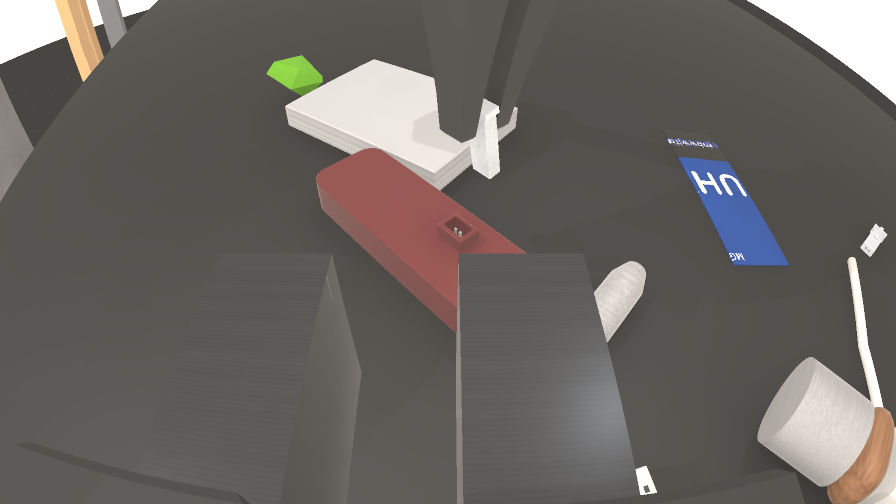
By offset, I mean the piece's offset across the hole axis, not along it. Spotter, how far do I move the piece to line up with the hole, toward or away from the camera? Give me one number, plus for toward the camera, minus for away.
+10 mm

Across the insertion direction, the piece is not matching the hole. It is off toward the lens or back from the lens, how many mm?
Back from the lens, 10 mm.

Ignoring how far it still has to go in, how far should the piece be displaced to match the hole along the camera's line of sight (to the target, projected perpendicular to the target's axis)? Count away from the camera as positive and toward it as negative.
-10 mm

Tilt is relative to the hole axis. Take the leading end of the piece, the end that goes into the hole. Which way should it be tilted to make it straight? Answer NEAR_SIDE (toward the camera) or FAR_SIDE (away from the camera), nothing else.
NEAR_SIDE

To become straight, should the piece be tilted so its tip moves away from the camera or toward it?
It should be tilted so its tip moves toward the camera.

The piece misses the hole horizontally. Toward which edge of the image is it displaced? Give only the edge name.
right

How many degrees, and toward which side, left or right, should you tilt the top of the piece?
8 degrees, right
